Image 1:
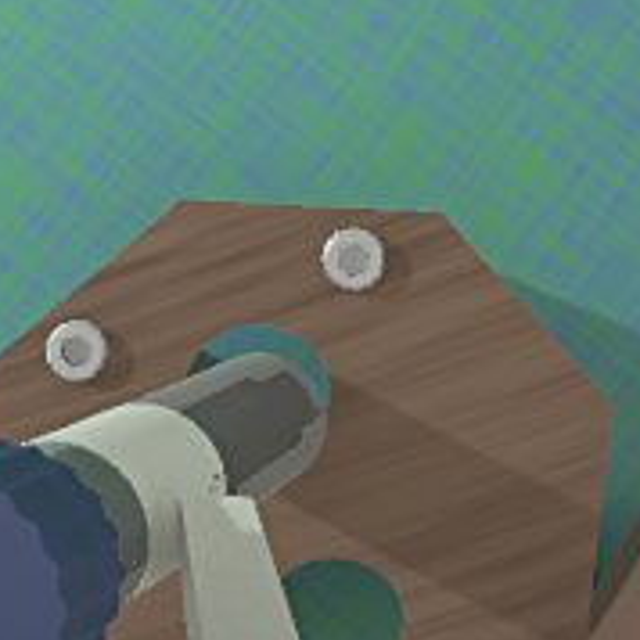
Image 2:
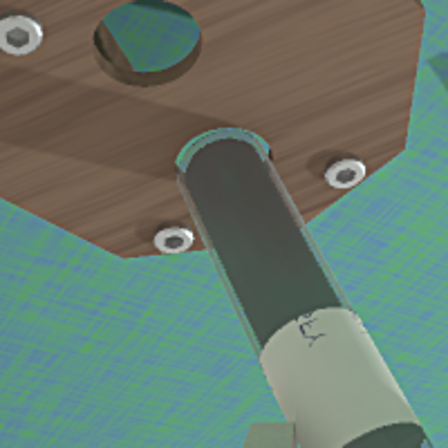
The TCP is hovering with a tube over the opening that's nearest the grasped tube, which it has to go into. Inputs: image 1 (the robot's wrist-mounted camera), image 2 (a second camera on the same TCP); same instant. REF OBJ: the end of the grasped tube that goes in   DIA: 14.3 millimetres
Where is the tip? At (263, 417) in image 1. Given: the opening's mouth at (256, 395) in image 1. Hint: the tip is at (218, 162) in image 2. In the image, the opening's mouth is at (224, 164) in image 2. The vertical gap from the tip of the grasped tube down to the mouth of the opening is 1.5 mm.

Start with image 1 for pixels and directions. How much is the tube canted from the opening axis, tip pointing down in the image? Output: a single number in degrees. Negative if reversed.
-1
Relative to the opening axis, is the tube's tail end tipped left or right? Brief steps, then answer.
Tip at (263, 417)
50 mm back along its center line: (83, 520)
If it were straight, that would be at (224, 518)
The difference has a component of 143.7 px left
At about 13.33 px/mm, that's 143.7 / 13.33 = 10.8 mm
Its tail end leans asin(10.8 / 50) = 12° that way, so its tip points right
=> left
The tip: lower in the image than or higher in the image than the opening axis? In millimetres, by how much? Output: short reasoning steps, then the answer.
Tip at (263, 417), opening at (256, 395)
Gap along the axis ≈ 1.5 mm
Pushed straight in, it lands at (264, 415)
Its miss has a component of 20.2 px down in the image
Scale that way ≈ 9.18 px/mm
Offset = 20.2 / 9.18 = 2.2 mm
=> 2.2 mm lower
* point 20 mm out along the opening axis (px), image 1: (243, 424)
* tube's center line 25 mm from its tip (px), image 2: (277, 280)
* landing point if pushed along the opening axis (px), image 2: (217, 155)
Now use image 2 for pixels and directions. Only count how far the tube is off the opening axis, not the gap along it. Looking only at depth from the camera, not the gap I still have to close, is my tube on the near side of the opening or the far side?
It's on the near side.
